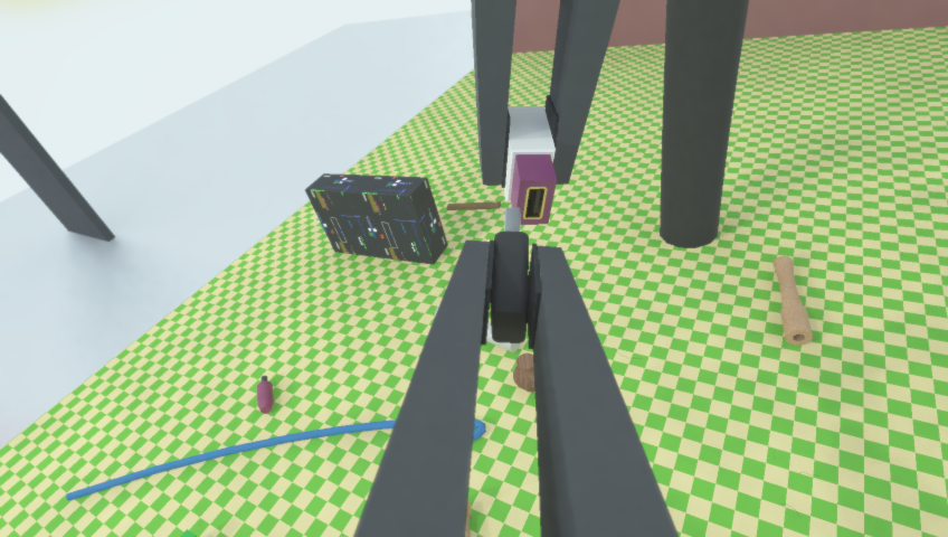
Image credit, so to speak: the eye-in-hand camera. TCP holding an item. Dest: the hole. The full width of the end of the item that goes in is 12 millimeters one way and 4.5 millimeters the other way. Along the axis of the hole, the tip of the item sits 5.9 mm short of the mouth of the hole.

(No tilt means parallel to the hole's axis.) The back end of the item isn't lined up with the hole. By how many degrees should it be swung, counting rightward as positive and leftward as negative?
+8°

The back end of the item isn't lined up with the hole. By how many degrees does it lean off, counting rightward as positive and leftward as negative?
-8°

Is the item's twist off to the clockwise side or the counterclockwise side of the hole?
counterclockwise

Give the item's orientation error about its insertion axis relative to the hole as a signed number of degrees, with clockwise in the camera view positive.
-5°

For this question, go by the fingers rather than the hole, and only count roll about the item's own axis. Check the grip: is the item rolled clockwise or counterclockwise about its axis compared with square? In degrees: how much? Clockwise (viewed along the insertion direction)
counterclockwise, 5 deg

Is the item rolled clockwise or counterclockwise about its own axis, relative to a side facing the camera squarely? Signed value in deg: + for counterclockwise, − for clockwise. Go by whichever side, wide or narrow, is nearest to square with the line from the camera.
+2

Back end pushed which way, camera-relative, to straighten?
Away from the camera.

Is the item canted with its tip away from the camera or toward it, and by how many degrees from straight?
Tip away from the camera, 2°
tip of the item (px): [513, 221]
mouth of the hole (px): [534, 203]
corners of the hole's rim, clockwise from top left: [529, 188], [545, 188], [539, 217], [525, 217]
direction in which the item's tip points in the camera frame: [0.08, -0.75, 0.65]
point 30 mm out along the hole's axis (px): [549, 275]
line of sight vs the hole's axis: 43 deg
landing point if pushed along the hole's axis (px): [511, 208]
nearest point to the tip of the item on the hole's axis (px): [537, 216]
